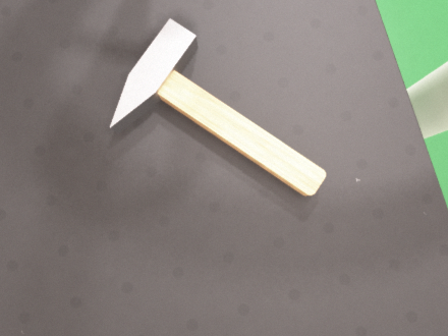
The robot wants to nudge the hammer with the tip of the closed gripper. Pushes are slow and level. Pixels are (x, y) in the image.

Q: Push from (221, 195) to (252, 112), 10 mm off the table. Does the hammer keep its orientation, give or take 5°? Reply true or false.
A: false
